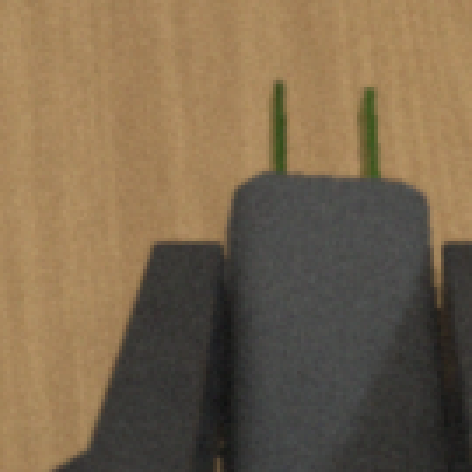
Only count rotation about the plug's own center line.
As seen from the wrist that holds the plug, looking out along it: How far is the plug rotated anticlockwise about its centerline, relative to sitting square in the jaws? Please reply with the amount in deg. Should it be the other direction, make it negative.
-9
